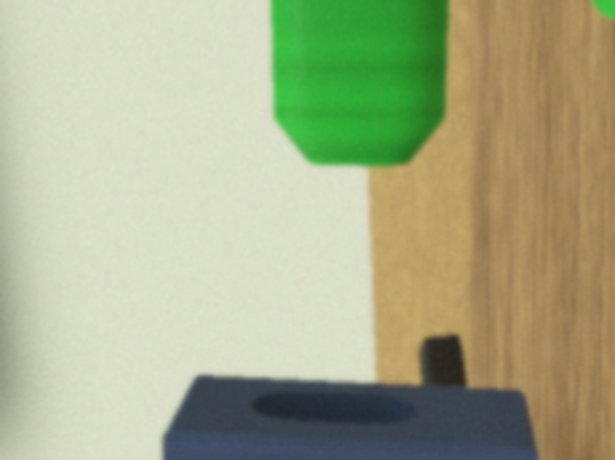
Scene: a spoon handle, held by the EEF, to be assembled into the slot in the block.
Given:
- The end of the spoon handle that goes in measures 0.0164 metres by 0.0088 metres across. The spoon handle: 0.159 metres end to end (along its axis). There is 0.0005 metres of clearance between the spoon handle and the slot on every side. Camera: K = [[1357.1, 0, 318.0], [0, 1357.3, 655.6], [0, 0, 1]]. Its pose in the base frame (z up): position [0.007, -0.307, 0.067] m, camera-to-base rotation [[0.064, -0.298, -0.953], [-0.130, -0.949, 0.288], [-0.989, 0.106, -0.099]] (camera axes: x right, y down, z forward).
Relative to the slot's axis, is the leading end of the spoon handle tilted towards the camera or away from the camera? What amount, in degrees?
0°

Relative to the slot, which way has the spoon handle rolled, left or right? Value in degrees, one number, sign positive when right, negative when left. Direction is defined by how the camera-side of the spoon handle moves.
-6

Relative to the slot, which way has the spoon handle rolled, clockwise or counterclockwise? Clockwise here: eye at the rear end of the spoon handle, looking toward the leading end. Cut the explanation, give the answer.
clockwise

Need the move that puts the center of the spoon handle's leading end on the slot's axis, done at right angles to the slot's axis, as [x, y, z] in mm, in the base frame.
[0.5, -0.4, 1.6]

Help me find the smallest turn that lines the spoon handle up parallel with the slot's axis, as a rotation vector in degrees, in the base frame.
[-2, 1, 0]

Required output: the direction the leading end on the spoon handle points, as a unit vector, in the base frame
[-0.71, -0.71, 0.04]

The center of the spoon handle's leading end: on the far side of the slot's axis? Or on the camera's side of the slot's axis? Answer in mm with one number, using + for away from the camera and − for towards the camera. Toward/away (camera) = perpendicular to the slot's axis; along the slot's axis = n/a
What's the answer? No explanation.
0.9

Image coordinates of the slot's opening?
(334, 407)

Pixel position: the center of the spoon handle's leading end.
(358, 162)

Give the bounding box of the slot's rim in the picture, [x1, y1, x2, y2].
[250, 391, 417, 424]

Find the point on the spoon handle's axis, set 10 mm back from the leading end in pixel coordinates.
(359, 48)

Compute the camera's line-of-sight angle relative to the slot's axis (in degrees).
73°

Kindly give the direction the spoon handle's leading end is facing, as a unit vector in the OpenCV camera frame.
[0.01, 0.88, 0.47]

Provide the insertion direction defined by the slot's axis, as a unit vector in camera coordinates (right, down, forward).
[-0.03, 0.88, 0.47]

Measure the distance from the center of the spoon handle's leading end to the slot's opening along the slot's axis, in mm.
24.0 mm

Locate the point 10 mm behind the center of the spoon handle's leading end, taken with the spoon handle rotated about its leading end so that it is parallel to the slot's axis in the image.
(363, 48)

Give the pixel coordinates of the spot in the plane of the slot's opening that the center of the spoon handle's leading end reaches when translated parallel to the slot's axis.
(349, 405)
